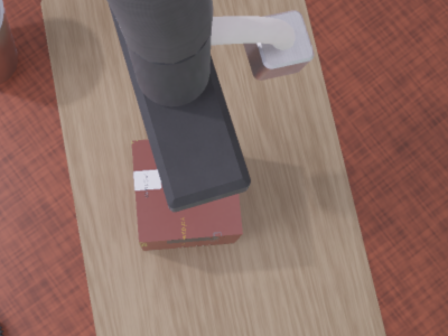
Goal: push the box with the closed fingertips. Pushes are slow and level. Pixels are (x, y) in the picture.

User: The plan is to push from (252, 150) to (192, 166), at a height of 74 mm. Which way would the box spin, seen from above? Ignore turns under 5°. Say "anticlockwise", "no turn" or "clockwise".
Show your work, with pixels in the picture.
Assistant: In the picture, it goes mostly left.
The center of mass is at (185, 194). Projected to the push's height, it's at (186, 189).
The push's line passes above the center of mass.
Pushing left, above the center of mass, turns it counterclockwise.
Answer: anticlockwise
